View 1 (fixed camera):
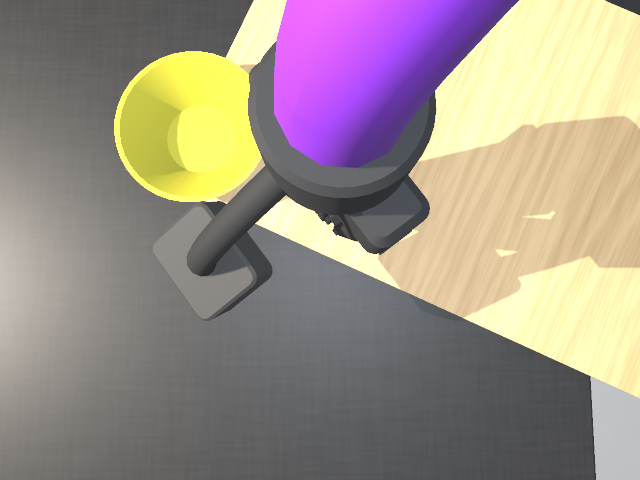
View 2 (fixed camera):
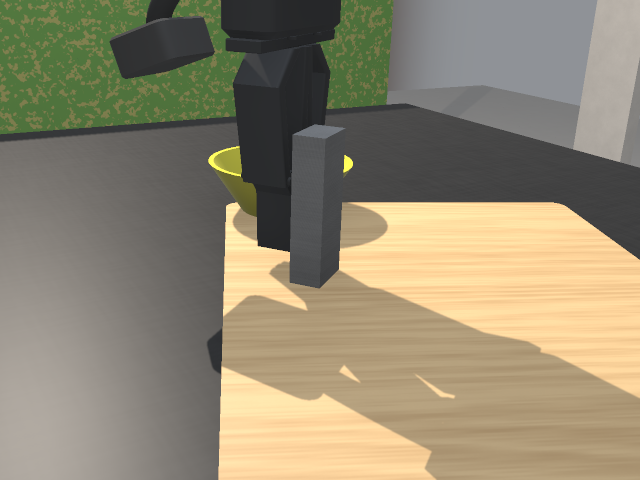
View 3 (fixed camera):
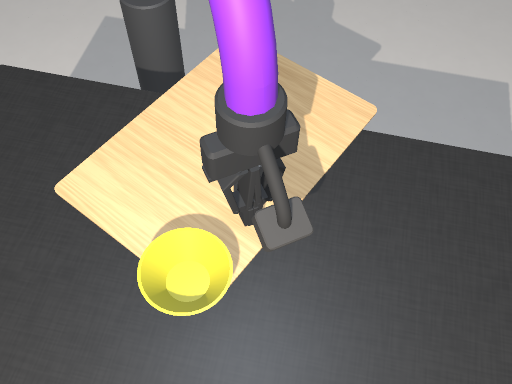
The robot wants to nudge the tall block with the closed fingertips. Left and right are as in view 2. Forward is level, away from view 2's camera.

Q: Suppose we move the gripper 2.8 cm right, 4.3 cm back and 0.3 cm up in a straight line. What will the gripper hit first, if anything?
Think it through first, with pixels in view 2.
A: Path of the gripper's tip: (281, 243) to (330, 268)
Height above the table: 1.2 cm to 1.5 cm
After 0.3 cm, a finger hits the tall block at (312, 174).
Answer: The tall block
